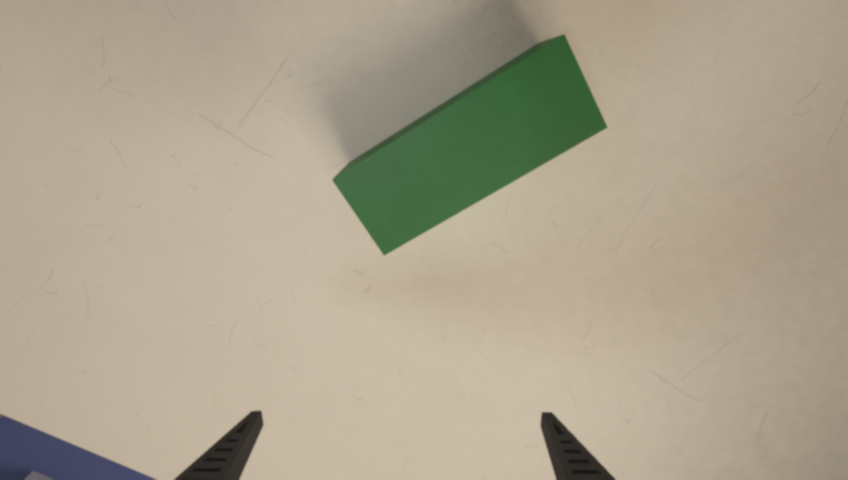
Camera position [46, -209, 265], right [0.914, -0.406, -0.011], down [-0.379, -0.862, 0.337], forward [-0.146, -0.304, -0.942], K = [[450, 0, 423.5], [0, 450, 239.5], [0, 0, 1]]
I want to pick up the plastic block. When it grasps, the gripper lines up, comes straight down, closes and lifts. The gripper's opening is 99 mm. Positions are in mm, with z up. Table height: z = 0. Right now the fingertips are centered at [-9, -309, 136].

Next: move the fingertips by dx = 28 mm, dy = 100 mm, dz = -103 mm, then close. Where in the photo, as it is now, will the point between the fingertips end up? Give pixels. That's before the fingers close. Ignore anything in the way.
[378, 102]

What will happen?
A finger hits the plastic block on the way in.
